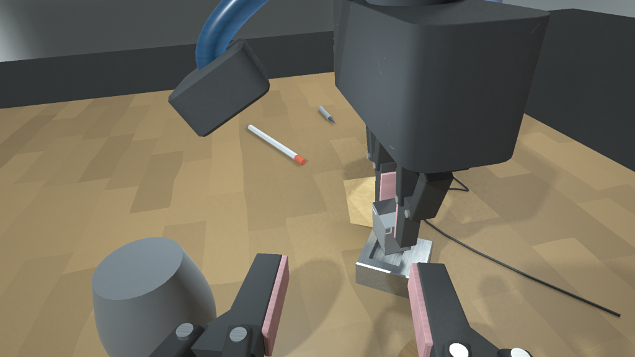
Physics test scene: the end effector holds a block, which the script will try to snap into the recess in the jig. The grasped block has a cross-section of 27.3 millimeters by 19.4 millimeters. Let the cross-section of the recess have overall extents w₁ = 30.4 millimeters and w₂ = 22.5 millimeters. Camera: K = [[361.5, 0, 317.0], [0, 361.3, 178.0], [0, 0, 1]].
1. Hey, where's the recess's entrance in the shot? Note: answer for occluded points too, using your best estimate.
(388, 248)

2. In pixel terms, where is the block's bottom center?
(391, 239)

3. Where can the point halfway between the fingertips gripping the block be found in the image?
(394, 222)

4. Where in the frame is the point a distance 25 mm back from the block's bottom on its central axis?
(391, 214)

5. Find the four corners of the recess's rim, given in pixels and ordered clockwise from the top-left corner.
(379, 232), (408, 239), (399, 266), (368, 258)

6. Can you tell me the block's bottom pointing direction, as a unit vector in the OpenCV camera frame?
[0.10, 0.78, 0.61]

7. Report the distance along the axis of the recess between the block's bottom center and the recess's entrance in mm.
9.6 mm

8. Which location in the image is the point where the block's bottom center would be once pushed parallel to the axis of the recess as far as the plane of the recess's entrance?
(390, 248)

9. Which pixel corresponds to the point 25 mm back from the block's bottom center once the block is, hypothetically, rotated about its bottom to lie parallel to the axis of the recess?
(393, 212)

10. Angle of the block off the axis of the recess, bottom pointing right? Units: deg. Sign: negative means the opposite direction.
1

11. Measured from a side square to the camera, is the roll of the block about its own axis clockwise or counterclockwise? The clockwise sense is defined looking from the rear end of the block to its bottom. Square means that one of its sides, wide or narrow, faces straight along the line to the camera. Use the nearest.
Counterclockwise

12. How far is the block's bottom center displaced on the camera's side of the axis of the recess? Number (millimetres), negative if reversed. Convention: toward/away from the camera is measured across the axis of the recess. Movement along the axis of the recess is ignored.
0.2

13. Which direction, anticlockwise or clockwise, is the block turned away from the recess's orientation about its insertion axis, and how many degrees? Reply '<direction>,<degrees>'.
anticlockwise,35

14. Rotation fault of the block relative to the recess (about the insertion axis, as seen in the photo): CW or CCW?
CCW

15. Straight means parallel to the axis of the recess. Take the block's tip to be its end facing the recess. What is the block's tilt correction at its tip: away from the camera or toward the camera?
The tip needs 6° toward the camera.
